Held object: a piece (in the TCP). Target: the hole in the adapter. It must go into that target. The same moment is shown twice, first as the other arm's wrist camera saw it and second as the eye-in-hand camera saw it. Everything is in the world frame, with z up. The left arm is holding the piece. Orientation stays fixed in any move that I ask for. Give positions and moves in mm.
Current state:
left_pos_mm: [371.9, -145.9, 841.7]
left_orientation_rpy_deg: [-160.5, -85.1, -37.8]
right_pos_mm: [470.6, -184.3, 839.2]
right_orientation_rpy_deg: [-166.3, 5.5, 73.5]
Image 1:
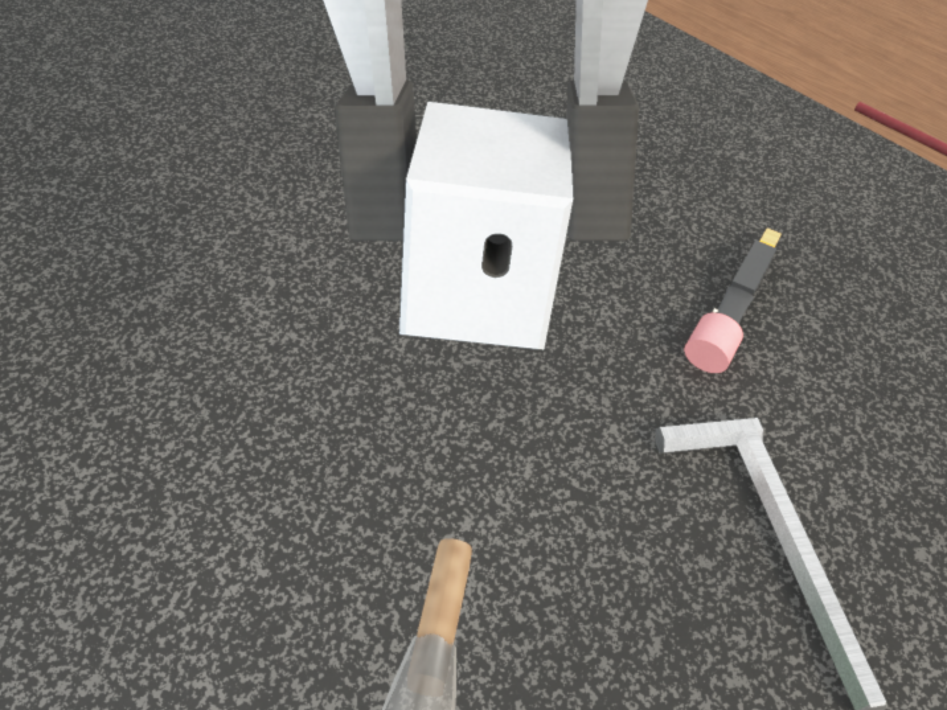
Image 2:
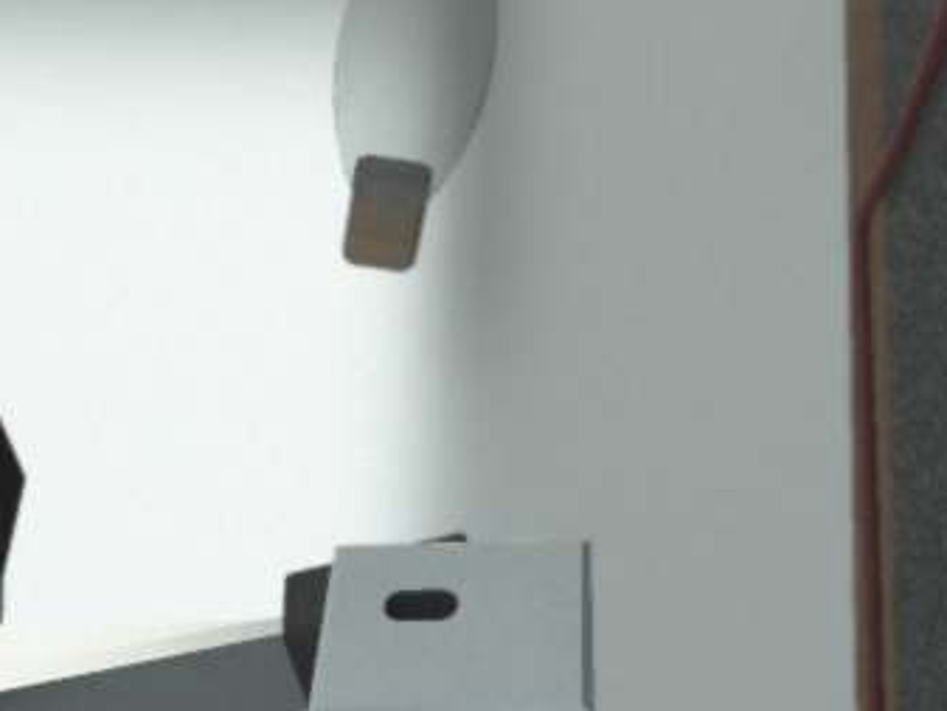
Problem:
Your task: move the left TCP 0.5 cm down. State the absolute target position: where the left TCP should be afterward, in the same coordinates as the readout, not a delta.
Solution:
[371.9, -145.9, 836.7]
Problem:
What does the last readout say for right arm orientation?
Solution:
[-166.3, 5.5, 73.5]
